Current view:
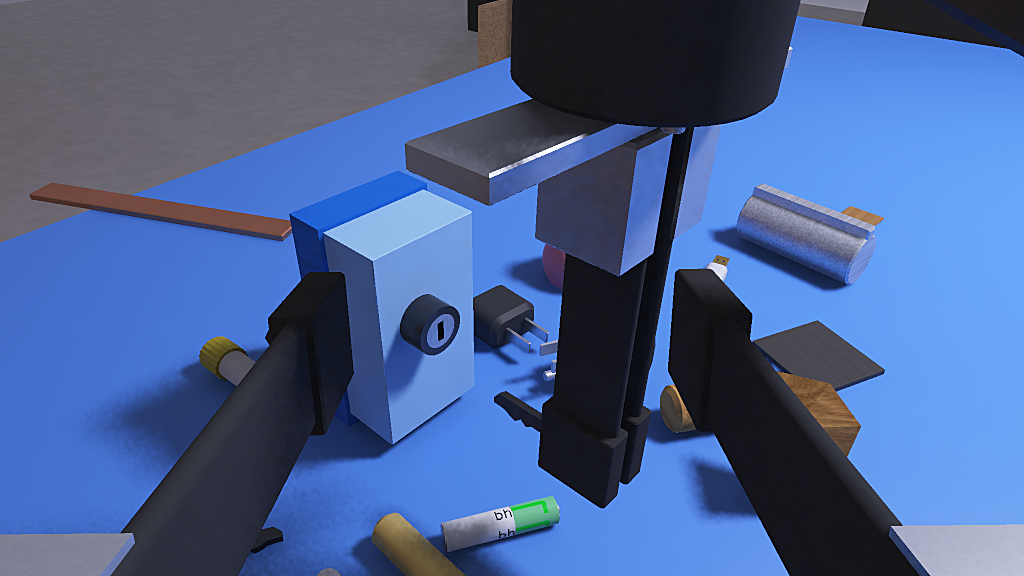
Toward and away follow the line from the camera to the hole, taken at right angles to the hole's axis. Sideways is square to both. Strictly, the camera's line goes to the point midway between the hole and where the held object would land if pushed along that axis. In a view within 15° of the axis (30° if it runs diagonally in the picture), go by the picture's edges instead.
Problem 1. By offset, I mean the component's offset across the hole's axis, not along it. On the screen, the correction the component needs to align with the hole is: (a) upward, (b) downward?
(a) upward

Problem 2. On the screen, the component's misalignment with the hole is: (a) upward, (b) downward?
(b) downward
